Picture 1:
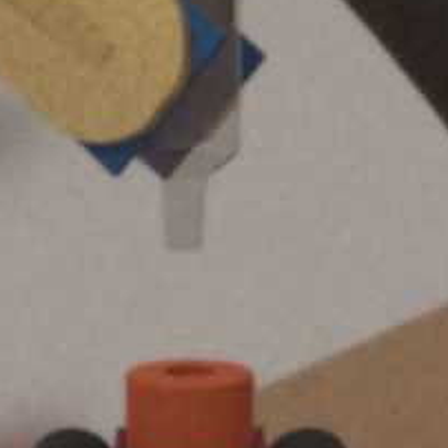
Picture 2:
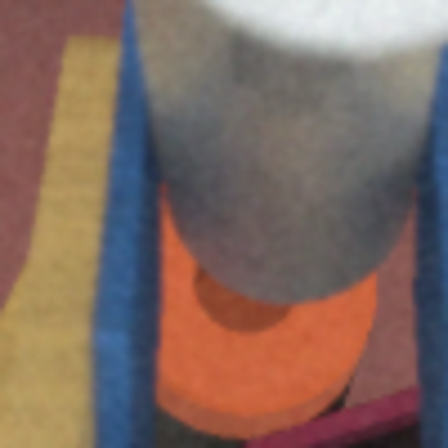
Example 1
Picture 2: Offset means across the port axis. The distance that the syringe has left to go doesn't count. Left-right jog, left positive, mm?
2 mm

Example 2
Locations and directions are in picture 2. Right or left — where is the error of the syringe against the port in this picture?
Right

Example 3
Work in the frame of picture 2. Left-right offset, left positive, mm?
-2 mm

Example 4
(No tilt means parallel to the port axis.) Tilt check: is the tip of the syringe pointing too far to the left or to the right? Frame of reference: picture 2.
right
